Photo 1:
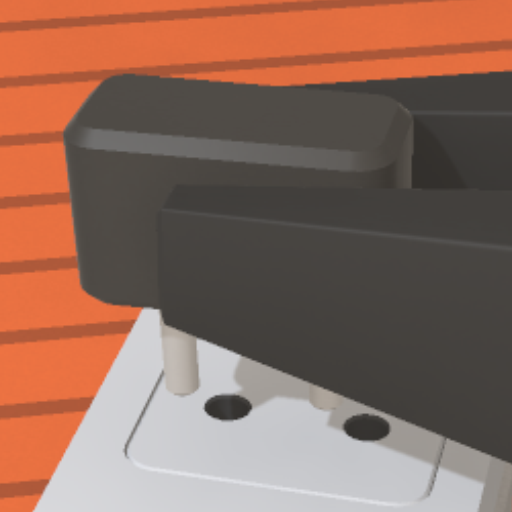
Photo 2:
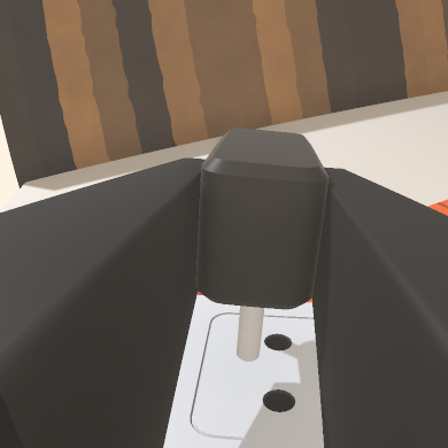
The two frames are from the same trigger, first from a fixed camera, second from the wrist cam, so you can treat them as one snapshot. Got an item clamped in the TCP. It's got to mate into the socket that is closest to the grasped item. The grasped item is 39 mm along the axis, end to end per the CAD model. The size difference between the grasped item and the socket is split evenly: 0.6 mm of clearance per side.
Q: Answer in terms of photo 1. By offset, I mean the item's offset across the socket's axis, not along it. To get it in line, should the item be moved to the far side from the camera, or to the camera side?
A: To the far side from the camera, 5.5 mm.

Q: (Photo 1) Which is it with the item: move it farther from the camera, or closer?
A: Move it farther from the camera, 5.5 mm.

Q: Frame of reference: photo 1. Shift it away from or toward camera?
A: Away

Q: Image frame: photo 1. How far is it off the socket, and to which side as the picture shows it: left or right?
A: 5.6 mm to the left

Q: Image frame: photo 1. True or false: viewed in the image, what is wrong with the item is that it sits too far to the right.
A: False

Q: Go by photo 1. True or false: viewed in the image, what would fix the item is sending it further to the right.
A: True

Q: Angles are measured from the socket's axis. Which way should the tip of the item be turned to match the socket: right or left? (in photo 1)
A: Left

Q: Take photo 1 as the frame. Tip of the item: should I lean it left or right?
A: Left.

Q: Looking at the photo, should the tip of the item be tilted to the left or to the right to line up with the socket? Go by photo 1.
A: To the left.

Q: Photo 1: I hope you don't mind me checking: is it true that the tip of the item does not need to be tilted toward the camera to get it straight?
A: Yes
